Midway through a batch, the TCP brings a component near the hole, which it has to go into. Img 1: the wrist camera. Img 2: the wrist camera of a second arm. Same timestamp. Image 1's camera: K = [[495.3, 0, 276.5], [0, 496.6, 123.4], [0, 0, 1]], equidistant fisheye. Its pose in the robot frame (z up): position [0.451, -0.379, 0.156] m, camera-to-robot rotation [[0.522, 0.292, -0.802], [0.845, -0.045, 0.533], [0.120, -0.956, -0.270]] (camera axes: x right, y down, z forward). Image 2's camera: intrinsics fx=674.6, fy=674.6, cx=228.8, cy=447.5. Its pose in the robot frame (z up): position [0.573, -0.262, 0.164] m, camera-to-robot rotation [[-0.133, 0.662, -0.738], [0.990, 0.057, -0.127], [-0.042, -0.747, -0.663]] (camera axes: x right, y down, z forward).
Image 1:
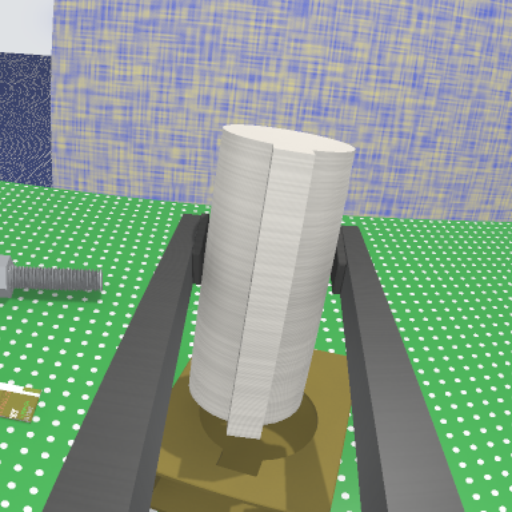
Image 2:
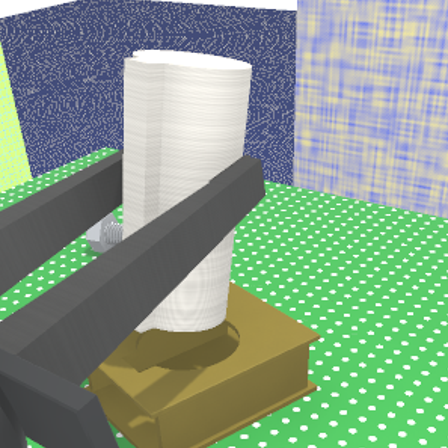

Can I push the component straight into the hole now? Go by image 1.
Not yet. Swing the component's rear end 10° toward the viewer, pivoting on its tip. Twist it 14° clockwise, as seen from its rear end. Shift the component 5.4 mm to the right. Then slide it straight in.
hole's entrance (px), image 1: (259, 413)
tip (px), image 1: (245, 388)
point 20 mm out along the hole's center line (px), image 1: (265, 372)
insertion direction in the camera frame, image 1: [-0.12, 0.96, 0.27]
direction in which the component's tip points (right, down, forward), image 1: [-0.16, 0.98, 0.10]
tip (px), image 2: (177, 310)
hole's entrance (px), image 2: (188, 340)
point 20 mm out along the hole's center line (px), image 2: (183, 292)
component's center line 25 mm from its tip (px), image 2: (181, 243)
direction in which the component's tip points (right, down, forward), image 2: [-0.10, 0.81, 0.58]
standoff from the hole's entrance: 10.5 mm
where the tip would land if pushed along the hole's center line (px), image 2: (180, 334)
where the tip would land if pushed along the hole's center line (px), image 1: (243, 409)
